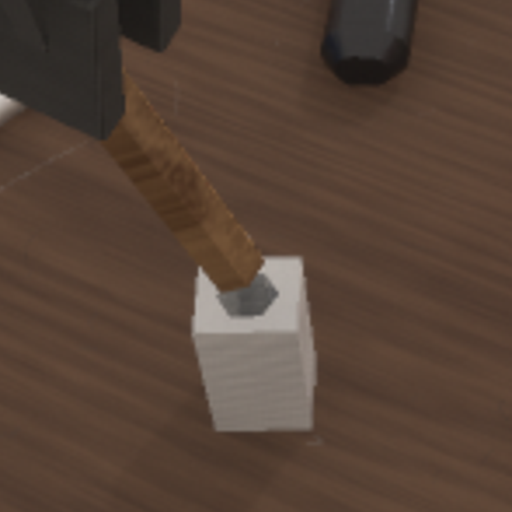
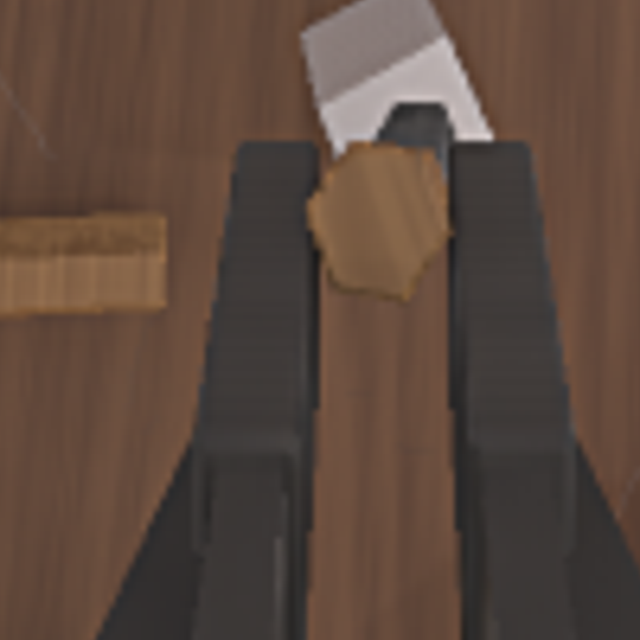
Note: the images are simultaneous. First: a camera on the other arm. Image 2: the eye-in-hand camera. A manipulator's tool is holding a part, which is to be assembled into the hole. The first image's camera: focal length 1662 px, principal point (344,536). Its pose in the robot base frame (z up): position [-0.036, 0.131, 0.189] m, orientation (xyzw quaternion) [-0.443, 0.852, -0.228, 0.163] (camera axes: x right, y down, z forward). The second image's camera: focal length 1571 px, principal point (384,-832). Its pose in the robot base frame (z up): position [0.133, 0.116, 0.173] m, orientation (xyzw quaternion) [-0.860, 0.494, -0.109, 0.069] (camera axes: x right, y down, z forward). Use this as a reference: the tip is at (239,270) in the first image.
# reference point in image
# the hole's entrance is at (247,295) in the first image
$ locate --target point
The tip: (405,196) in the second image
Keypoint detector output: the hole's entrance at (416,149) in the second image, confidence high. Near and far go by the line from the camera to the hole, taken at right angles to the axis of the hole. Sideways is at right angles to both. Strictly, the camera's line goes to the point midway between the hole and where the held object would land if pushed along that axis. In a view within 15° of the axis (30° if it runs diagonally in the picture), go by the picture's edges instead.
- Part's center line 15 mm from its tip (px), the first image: (180,194)
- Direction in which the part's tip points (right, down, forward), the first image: [0.43, 0.49, 0.76]
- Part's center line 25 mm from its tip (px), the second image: (394,205)
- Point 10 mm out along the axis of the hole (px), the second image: (434,196)
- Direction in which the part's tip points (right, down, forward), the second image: [0.04, 0.53, 0.85]
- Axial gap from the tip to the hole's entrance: 7 mm
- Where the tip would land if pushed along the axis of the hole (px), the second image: (393,162)
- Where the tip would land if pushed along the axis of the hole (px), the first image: (246,308)

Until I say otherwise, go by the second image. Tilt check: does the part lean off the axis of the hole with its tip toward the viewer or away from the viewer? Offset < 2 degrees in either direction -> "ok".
Away

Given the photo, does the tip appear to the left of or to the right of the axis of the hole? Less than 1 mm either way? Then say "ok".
Left

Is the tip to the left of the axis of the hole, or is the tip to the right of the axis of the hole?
Left

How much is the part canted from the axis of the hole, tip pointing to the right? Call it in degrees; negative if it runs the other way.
+1.6

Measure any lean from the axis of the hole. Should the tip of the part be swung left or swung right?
It should be swung left.
